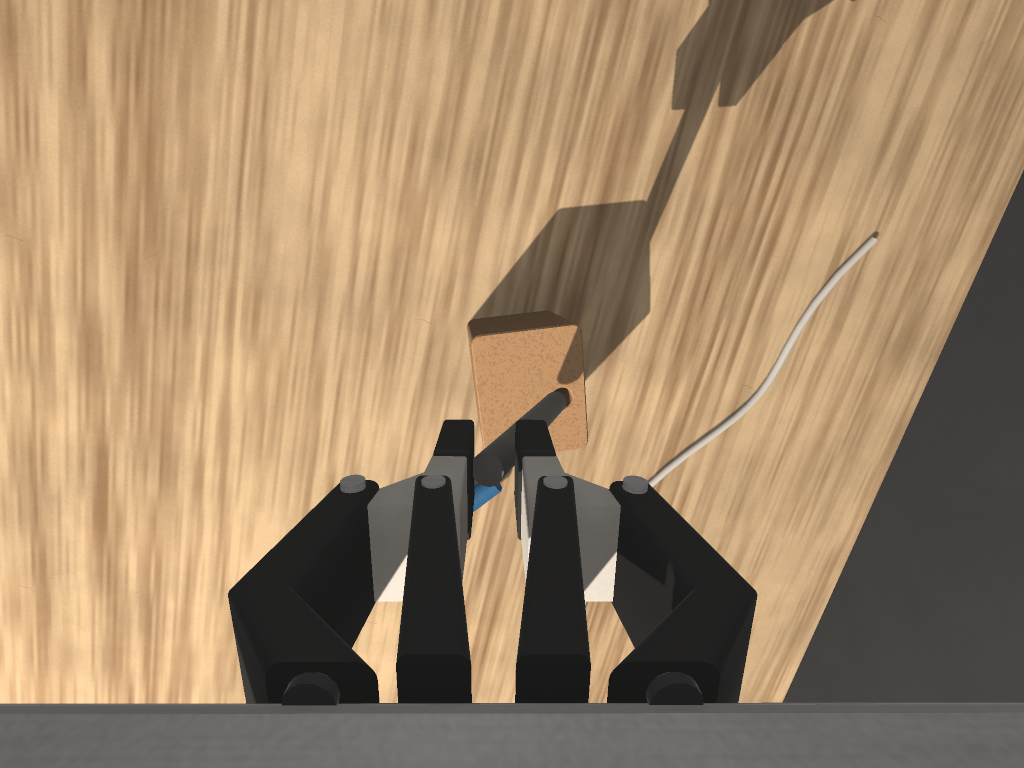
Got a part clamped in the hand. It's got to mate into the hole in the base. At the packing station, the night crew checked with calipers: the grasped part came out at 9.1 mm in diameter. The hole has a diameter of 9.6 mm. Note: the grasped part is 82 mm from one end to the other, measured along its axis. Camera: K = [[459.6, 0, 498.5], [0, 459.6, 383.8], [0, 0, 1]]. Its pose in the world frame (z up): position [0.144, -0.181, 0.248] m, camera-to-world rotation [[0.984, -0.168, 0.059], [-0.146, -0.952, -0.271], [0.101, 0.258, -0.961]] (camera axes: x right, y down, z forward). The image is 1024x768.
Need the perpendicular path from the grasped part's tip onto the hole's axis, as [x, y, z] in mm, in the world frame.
[4.9, -2.0, 0.0]
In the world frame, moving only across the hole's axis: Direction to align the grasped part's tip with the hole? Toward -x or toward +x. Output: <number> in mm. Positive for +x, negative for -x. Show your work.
Move to the right ≈ 5.1 mm, along [0.99, -0.15, 0.00]
Move toward the bottom of the picture ≈ 1.3 mm, along [-0.15, -0.99, 0.00]
x: 5.1 × 0.99 + 1.3 × -0.15 = 4.9 mm
Answer: 4.9
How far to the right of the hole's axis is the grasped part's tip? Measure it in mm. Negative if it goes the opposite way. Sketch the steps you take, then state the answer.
Leading end at [555, 402], hole at [562, 398]
Gap along the axis ≈ 9.6 mm
Pushed straight in, it lands at [550, 395]
Its miss has a component of 11.3 px to the left
Scale that way ≈ 2.21 px/mm
Offset = 11.3 / 2.21 = 5.1 mm
Answer: -5.1
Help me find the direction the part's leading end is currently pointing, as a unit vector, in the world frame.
[0.41, -0.13, -0.90]
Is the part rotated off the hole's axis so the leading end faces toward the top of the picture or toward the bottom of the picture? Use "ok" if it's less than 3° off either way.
down
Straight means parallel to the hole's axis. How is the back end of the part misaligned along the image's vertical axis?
Tilted up
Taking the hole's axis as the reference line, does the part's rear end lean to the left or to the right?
left
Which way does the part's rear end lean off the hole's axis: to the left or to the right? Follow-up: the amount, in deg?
25° left
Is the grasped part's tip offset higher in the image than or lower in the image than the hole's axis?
higher
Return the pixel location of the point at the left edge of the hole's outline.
[551, 398]
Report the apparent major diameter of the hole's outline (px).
22
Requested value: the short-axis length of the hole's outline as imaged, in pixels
20
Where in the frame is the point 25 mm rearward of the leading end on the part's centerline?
[540, 416]
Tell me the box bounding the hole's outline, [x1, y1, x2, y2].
[551, 387, 572, 408]
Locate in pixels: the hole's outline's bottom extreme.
[561, 408]
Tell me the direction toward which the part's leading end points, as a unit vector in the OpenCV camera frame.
[0.33, -0.18, 0.93]
